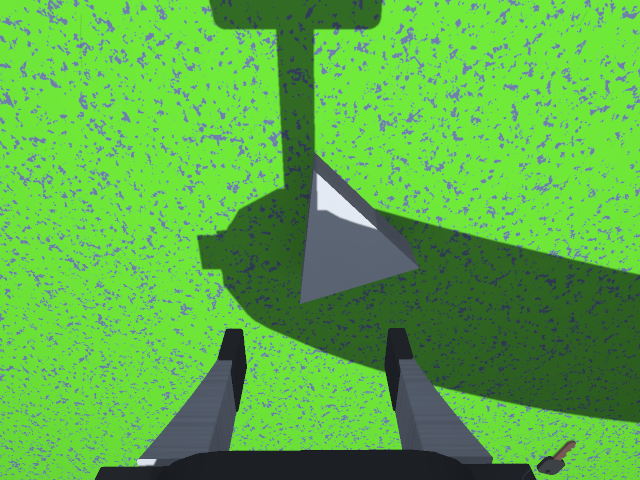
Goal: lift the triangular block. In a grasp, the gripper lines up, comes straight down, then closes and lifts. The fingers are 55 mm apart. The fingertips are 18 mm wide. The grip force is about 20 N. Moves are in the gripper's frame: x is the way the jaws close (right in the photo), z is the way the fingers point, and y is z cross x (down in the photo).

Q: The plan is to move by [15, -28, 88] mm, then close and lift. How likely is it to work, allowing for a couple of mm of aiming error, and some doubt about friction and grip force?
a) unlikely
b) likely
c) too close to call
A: c

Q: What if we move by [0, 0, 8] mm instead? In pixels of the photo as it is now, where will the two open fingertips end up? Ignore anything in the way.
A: [248, 334] and [382, 333]

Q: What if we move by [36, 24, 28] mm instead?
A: [332, 345] and [447, 344]
